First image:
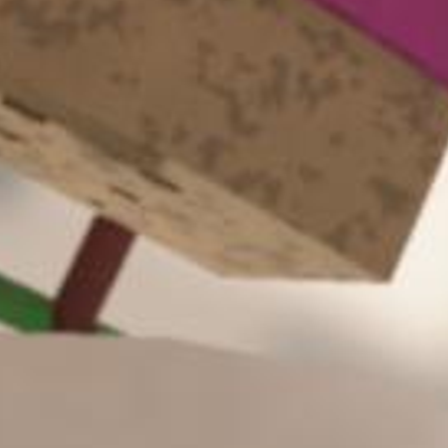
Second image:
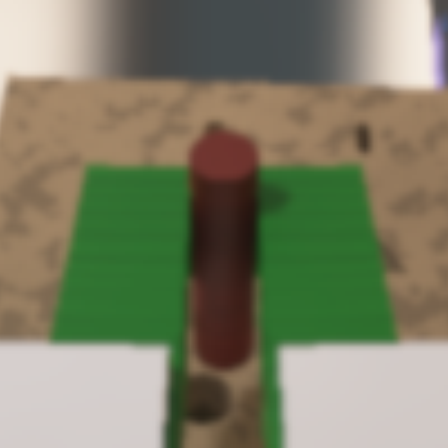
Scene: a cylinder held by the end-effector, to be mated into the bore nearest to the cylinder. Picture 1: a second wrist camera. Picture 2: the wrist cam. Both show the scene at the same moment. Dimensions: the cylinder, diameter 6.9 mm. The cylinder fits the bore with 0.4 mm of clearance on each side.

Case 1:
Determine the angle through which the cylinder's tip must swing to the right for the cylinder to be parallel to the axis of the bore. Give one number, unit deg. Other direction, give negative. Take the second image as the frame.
-1
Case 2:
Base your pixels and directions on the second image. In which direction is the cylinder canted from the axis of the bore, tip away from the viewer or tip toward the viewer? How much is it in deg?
0°
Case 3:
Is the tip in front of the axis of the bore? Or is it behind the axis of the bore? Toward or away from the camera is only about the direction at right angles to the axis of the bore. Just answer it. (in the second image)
Behind
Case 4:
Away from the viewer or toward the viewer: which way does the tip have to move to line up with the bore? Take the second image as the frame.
Toward
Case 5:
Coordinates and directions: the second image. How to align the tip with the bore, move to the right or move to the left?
Left
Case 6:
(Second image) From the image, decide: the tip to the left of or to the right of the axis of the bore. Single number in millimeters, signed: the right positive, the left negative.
2.4
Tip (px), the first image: [116, 224]
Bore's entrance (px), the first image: [158, 180]
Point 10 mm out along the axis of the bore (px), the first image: [128, 243]
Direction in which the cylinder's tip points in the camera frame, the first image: [0.43, -0.90, 0.00]
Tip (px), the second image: [223, 347]
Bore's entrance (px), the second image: [202, 398]
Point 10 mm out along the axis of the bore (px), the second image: [202, 349]
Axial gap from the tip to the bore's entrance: 8.1 mm
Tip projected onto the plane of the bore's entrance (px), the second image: [223, 387]
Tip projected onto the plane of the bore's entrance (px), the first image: [141, 174]
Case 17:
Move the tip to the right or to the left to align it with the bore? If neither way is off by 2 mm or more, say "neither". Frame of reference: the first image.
Right
